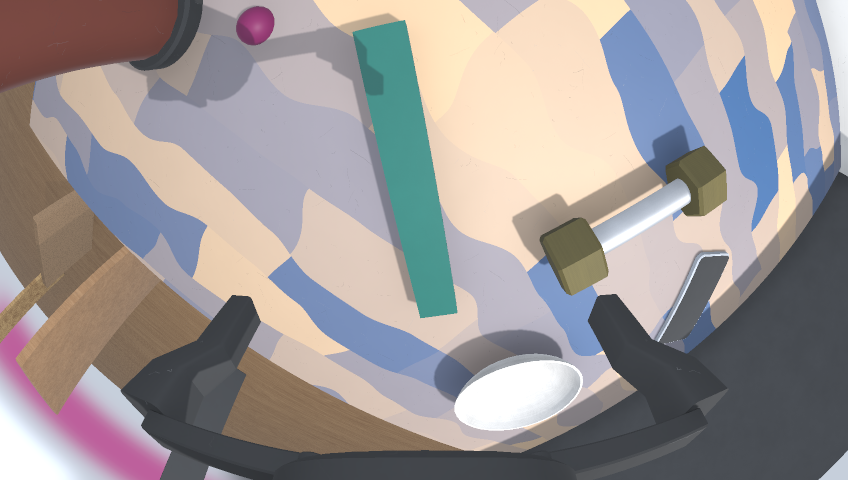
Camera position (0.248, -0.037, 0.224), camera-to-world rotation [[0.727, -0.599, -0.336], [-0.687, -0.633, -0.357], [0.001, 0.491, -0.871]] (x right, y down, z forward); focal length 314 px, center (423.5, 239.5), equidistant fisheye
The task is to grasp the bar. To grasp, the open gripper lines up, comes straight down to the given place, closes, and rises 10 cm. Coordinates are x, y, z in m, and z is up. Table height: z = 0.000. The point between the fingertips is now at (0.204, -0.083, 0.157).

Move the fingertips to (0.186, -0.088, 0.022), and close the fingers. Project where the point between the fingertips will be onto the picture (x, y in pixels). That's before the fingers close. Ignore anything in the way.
(410, 196)

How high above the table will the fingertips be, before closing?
0.022 m

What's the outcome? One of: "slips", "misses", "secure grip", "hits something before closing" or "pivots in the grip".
misses

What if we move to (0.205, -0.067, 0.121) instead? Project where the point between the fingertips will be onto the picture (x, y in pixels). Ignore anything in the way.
(394, 225)

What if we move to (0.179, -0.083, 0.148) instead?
(371, 335)
